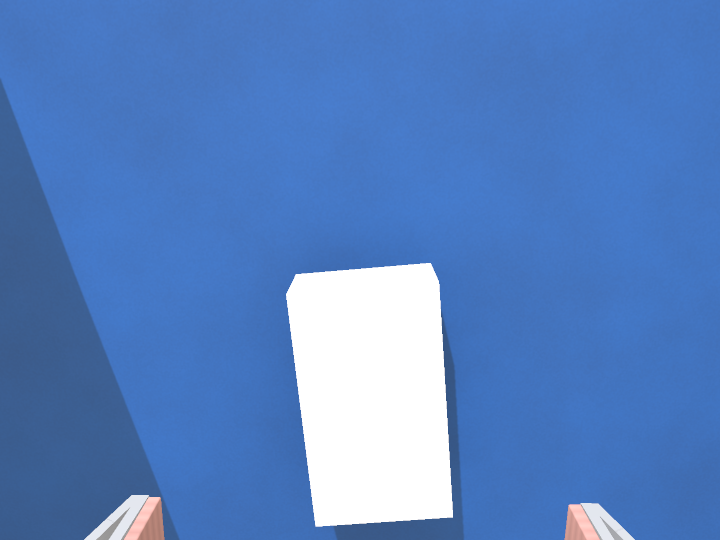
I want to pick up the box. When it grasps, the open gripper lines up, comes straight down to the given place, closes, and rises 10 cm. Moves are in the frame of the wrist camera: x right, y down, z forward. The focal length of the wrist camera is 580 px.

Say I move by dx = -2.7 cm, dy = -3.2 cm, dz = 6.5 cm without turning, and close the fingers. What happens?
A finger hits the box on the way in.

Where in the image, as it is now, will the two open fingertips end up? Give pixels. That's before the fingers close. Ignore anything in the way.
(145, 310) and (385, 314)

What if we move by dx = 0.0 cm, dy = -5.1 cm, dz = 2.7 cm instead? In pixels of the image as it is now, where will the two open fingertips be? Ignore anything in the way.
(206, 235) and (520, 239)

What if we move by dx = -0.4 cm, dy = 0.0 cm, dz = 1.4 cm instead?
(166, 493) and (514, 500)
